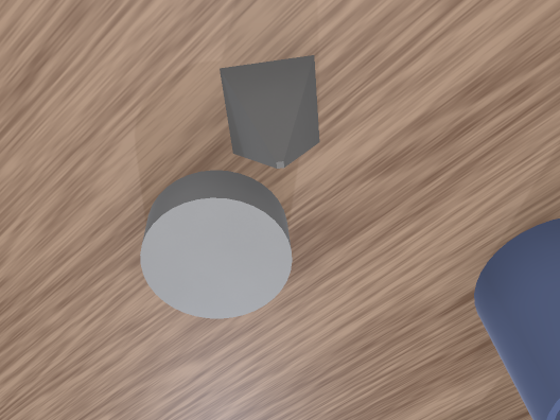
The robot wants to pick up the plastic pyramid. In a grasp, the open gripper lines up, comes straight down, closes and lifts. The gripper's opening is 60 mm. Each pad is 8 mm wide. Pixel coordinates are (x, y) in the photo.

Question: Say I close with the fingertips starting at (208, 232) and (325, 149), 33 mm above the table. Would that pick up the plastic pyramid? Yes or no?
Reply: No
